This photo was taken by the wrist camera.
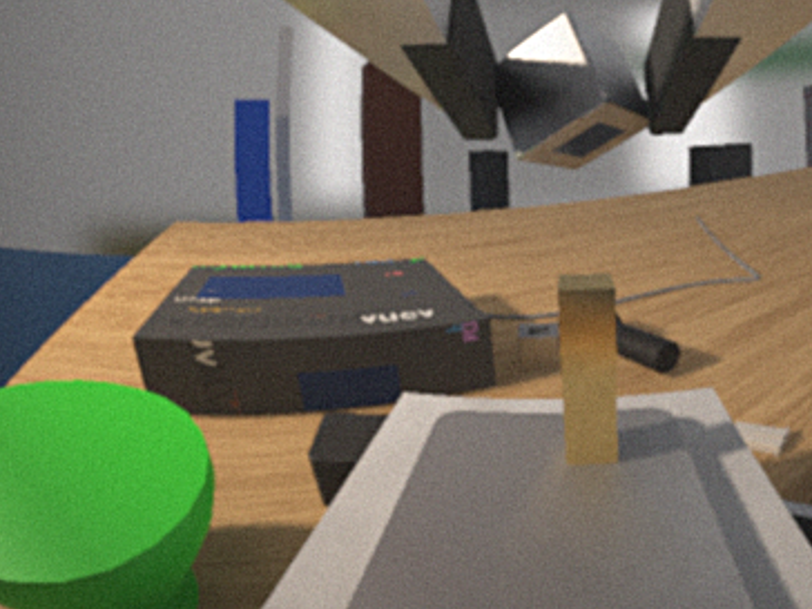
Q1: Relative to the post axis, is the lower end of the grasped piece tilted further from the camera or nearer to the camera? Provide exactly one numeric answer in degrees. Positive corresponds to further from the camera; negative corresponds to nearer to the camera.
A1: -22
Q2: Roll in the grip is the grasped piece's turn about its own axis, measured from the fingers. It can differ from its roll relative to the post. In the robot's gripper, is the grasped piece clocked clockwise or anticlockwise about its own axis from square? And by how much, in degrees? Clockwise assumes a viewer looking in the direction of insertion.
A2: 34° clockwise
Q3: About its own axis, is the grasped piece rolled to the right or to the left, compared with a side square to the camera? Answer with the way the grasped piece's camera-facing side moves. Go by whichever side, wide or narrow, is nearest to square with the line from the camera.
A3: Left
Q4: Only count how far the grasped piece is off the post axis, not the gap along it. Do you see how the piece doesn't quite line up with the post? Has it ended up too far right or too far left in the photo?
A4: It's ended up too far right.
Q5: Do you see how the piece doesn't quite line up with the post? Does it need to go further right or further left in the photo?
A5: It needs to go further left.
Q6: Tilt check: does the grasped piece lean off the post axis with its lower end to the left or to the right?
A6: Right
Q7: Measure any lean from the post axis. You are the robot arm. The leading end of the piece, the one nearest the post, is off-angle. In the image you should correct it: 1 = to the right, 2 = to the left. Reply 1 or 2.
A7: 2
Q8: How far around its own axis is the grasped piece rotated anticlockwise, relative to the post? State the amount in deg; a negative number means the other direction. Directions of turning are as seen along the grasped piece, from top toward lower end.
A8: -30
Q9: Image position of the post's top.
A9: (585, 281)
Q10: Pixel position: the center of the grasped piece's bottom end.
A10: (590, 141)
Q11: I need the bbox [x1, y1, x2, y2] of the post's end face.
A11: [557, 273, 615, 290]
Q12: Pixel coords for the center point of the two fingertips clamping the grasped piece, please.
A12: (572, 101)
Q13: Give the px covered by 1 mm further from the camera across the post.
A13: 1.4
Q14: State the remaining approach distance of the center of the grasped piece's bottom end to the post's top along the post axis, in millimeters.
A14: 28.1 mm
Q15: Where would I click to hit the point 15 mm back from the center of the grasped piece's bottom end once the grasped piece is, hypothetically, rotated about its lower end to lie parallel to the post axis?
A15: (587, 64)
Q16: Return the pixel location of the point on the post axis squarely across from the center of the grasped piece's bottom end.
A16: (581, 141)
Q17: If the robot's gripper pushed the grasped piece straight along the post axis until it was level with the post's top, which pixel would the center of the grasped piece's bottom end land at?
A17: (593, 281)
